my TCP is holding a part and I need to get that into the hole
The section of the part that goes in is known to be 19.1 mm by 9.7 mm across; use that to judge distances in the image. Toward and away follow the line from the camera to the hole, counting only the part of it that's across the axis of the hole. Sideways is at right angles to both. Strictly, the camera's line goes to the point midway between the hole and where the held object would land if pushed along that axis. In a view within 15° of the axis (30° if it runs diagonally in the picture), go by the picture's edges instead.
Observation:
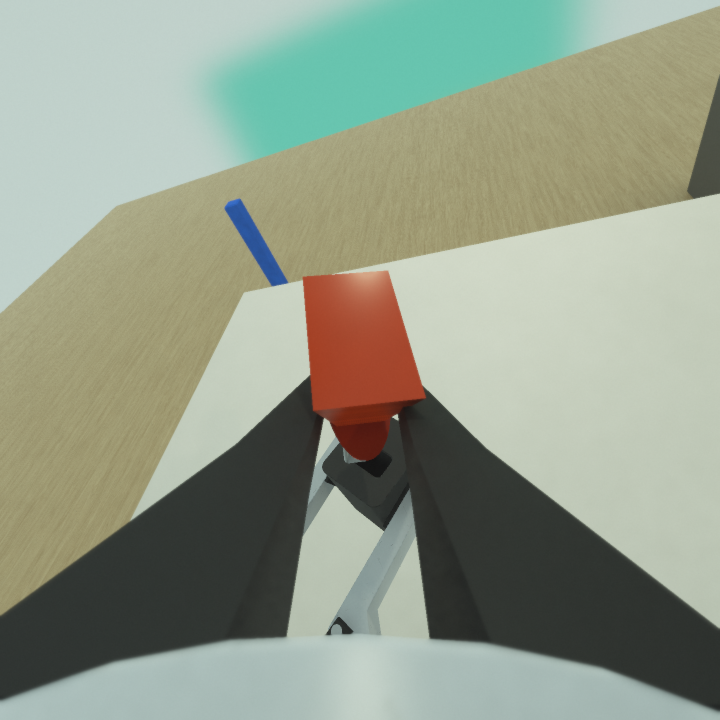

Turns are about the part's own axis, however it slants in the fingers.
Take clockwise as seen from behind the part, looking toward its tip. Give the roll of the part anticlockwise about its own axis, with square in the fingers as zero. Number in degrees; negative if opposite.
9
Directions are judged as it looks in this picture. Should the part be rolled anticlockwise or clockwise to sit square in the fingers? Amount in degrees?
9 deg clockwise
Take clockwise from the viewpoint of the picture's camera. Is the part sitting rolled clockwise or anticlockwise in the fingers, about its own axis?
anticlockwise
